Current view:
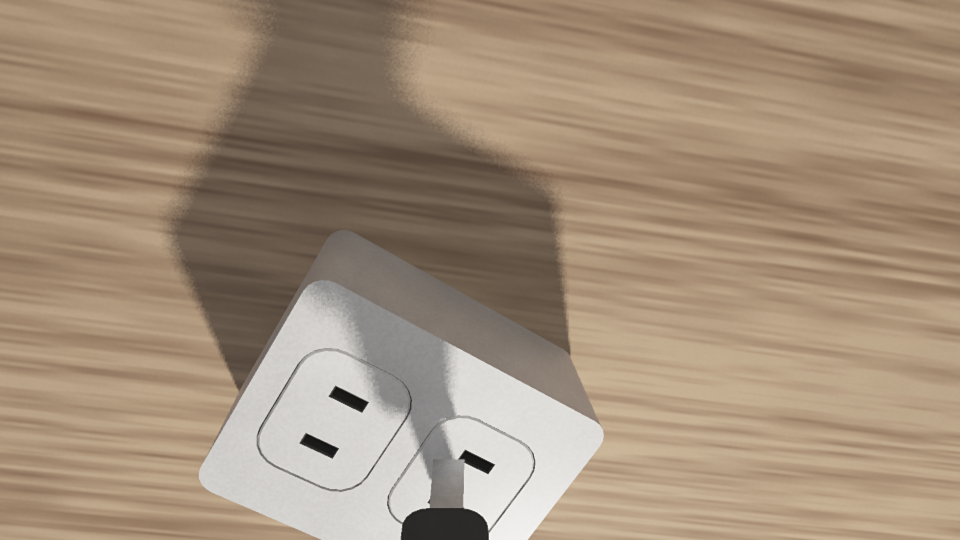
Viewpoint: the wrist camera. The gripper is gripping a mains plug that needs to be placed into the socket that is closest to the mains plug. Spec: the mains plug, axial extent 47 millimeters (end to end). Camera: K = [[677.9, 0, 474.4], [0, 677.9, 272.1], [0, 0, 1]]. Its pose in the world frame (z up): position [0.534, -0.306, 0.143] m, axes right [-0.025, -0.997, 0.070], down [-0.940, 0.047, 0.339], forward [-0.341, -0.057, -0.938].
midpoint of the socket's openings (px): (461, 483)
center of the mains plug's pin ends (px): (449, 485)
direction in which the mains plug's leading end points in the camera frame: [0.00, -0.43, 0.90]
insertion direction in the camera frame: [-0.07, -0.34, 0.94]
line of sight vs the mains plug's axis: 43 degrees
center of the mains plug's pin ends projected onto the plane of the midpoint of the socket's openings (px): (448, 471)

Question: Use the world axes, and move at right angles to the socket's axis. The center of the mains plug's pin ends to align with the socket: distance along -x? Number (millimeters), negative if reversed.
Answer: 3.4

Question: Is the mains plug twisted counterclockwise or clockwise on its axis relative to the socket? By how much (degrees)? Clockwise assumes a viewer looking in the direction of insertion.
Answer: counterclockwise, 32 degrees

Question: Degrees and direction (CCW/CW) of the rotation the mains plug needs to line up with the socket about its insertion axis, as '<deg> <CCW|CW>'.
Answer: 32 CW

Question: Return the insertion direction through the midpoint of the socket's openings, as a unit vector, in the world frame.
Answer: [0.00, 0.00, -1.00]

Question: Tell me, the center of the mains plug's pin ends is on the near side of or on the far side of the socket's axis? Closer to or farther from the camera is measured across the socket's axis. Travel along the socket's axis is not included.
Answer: near side

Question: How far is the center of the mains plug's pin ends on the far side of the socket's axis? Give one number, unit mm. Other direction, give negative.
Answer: -3.5

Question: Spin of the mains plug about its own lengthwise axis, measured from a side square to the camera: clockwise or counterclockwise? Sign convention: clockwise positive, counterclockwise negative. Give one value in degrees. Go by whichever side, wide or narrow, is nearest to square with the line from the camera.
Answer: -3

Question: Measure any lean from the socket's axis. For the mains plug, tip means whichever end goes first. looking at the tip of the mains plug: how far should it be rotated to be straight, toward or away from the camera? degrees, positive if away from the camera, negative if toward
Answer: +5°

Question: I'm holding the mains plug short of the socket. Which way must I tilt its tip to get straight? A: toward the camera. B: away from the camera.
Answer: B

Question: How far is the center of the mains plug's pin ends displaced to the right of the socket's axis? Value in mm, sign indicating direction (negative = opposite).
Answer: -2.5

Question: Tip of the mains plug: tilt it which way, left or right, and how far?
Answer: 4° to the left
